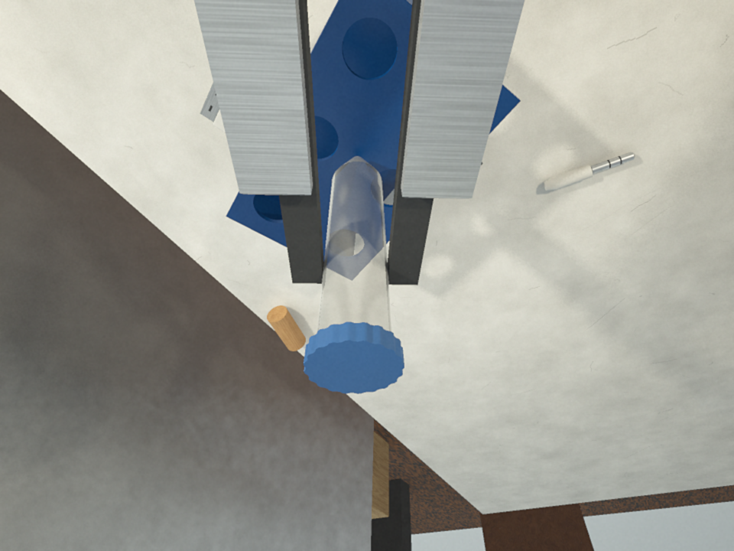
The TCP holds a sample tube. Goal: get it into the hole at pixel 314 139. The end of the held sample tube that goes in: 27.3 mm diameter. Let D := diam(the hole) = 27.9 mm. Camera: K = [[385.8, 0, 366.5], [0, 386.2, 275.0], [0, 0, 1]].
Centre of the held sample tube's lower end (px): [357, 161]
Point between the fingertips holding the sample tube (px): [355, 278]
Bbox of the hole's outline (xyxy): [291, 115, 338, 161]
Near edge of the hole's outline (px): [318, 116]
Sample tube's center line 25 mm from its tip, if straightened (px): [354, 183]
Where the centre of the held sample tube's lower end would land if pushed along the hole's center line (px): [357, 156]
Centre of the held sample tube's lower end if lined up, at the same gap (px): [313, 143]
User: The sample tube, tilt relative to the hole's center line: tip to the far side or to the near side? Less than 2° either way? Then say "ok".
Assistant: ok
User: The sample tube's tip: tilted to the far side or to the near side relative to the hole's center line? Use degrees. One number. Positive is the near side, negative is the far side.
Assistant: +1
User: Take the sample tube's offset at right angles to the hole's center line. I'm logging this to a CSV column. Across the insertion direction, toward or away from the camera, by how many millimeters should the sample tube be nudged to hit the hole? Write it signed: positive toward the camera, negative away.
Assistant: 3.9
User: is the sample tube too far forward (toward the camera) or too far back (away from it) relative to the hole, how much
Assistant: too far back, 3.9 mm
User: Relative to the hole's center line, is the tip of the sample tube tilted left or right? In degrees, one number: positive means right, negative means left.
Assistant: -3
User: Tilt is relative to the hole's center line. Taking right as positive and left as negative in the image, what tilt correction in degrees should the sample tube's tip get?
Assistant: 3°
